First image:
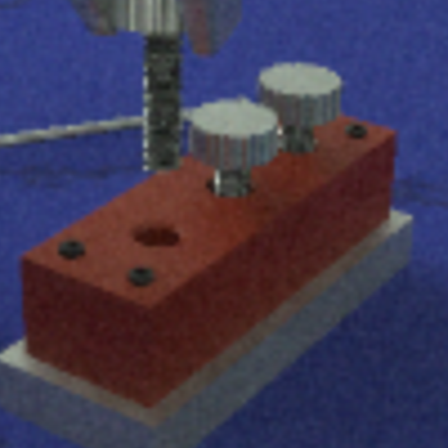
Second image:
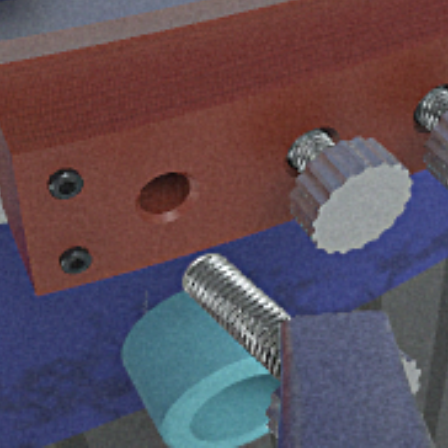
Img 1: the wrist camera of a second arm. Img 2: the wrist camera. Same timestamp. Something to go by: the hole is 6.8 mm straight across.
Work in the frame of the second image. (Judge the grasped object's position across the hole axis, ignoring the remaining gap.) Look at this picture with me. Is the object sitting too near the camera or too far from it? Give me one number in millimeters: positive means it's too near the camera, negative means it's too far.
-0.9 mm
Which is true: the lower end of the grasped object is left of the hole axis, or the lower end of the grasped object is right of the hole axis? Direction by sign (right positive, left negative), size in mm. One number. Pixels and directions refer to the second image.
-1.1
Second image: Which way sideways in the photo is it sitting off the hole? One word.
left
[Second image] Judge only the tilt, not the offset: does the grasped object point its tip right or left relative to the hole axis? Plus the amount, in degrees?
11° left
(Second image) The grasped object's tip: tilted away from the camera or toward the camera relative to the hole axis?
Away
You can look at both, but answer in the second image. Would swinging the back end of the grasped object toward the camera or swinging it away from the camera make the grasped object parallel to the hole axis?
Away
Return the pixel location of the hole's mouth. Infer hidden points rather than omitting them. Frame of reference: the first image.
x=158, y=233
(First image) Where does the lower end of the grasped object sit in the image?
x=162, y=166
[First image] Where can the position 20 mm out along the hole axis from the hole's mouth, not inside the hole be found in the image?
x=159, y=115
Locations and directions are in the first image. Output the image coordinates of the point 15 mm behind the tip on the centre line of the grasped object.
x=162, y=68
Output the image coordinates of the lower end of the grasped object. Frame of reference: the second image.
x=203, y=272
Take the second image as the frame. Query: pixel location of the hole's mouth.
x=167, y=198
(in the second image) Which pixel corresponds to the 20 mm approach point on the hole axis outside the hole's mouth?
x=241, y=312
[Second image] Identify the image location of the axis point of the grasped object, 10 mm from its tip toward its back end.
x=256, y=322
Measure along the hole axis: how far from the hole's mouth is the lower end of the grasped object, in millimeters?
12.1 mm
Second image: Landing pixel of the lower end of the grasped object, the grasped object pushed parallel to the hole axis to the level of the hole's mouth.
x=162, y=206
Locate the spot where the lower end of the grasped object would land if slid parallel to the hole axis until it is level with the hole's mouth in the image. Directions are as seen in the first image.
x=162, y=238
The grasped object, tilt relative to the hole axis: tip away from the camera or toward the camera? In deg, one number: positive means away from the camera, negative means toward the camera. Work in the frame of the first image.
-11
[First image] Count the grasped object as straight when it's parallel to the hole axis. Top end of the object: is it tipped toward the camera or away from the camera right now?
away
